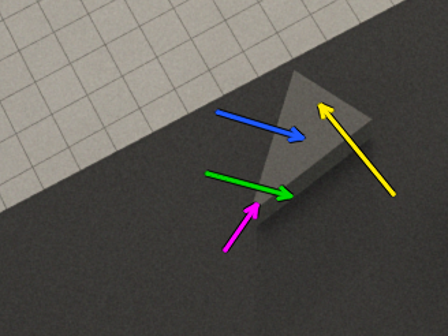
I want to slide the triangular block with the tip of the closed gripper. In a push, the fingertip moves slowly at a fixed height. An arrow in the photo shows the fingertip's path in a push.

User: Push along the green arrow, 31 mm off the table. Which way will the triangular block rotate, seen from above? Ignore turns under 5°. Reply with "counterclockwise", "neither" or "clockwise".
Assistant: counterclockwise

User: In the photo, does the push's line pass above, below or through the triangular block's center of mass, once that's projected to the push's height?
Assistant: Below it

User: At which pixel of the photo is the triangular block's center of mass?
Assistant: [307, 141]

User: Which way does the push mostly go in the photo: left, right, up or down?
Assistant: right
